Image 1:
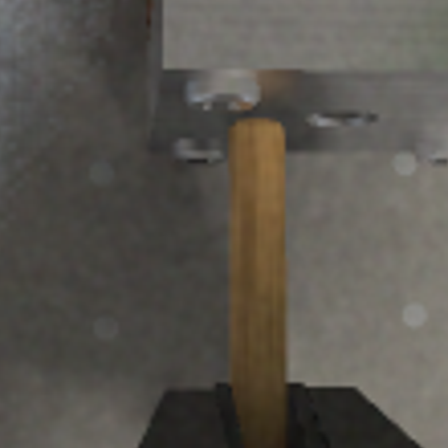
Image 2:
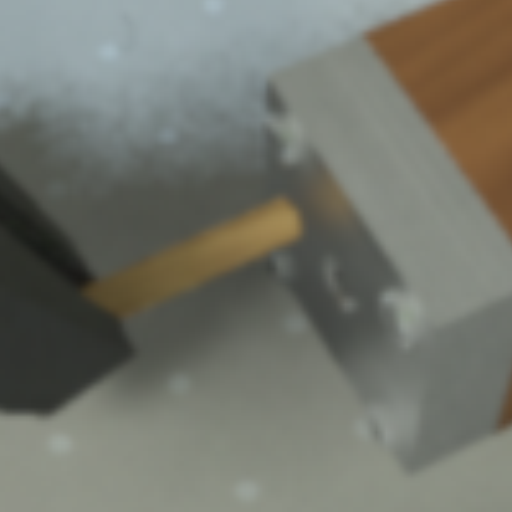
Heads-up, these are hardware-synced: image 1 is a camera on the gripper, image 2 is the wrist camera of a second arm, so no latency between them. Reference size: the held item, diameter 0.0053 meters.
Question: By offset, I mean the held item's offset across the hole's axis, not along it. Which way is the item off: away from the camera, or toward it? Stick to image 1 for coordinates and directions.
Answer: toward
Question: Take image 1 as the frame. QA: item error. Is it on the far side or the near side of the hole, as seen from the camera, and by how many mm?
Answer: Near side, 5 mm
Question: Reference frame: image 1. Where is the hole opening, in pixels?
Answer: (342, 119)
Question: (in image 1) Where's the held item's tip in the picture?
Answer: (256, 122)
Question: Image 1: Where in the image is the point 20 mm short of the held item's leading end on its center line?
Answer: (258, 331)
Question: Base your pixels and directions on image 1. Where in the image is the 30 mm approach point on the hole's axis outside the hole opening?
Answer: (348, 422)
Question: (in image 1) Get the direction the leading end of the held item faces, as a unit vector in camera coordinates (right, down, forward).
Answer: [0.00, -0.97, 0.23]
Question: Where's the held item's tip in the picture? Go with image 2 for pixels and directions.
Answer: (294, 216)
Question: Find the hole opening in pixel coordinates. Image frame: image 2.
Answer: (339, 285)
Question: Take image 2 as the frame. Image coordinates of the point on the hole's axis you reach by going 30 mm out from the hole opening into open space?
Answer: (114, 390)
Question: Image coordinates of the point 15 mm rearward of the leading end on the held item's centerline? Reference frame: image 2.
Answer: (183, 266)
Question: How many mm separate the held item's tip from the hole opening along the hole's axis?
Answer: 1 mm
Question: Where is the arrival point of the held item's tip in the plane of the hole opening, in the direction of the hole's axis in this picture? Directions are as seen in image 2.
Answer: (303, 212)
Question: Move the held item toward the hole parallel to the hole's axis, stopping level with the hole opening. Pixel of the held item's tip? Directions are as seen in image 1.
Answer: (256, 110)
